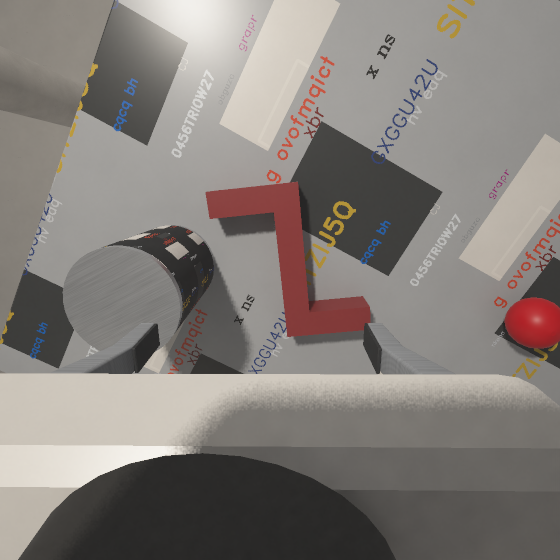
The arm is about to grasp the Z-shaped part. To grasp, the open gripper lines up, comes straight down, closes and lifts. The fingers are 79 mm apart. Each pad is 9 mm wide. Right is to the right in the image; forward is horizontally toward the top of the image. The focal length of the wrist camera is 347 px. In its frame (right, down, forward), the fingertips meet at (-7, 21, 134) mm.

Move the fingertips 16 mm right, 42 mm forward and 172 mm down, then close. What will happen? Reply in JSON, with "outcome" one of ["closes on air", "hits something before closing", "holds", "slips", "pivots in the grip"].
{"outcome": "hits something before closing"}

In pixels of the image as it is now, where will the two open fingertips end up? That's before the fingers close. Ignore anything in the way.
(246, 199) and (341, 198)

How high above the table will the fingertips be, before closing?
19 mm
